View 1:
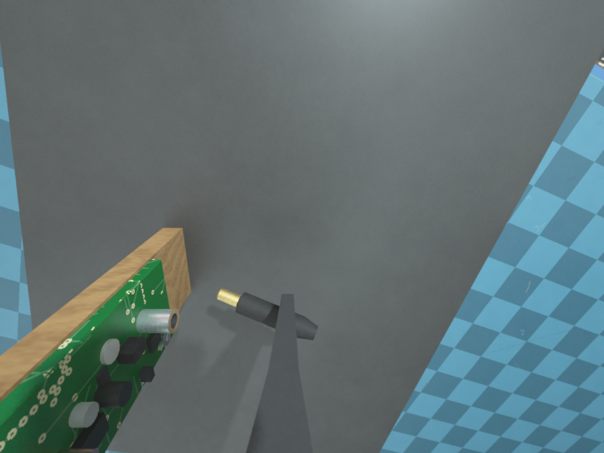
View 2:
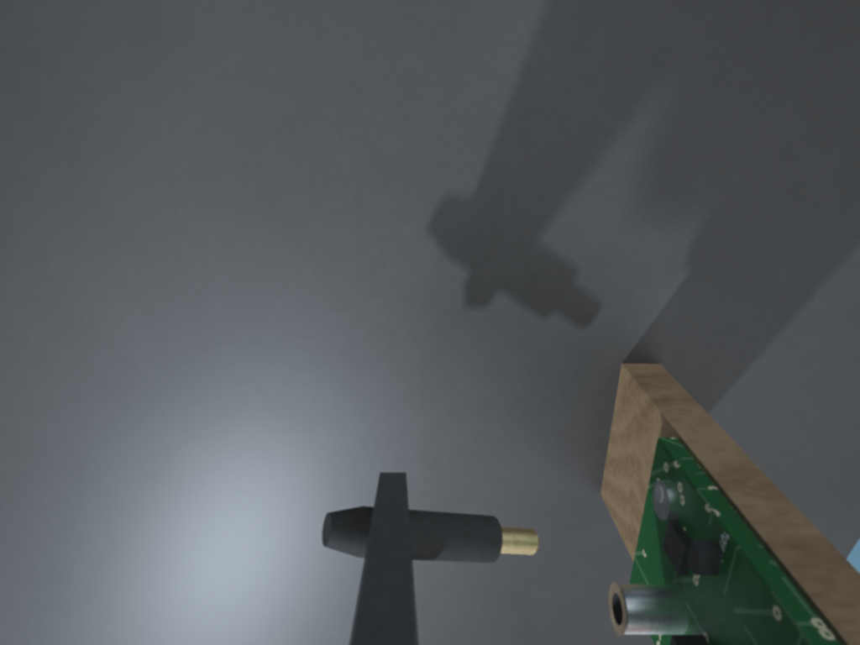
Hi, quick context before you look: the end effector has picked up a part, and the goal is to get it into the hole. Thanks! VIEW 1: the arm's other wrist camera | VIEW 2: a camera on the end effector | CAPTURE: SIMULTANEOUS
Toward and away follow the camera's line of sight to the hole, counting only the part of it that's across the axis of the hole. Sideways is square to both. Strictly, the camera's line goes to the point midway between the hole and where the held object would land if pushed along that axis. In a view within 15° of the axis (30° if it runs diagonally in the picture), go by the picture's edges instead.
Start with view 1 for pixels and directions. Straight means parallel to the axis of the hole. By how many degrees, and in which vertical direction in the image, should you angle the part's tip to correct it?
20.9° down
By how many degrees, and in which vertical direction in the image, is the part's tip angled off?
20.9° up
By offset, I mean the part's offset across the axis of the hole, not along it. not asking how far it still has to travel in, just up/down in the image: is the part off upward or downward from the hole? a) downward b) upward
b
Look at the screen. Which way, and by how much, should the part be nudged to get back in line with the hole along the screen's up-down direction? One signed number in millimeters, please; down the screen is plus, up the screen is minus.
+11.4 mm
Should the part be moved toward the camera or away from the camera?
toward the camera
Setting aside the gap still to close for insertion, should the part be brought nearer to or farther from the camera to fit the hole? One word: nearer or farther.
nearer
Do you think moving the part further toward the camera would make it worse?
No
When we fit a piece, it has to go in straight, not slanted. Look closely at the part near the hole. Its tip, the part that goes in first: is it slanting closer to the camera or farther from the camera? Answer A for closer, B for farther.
B
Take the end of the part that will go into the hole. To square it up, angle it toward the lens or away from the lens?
Toward the lens
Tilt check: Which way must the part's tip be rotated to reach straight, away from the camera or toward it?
The tip must be rotated 1.7° toward the camera.
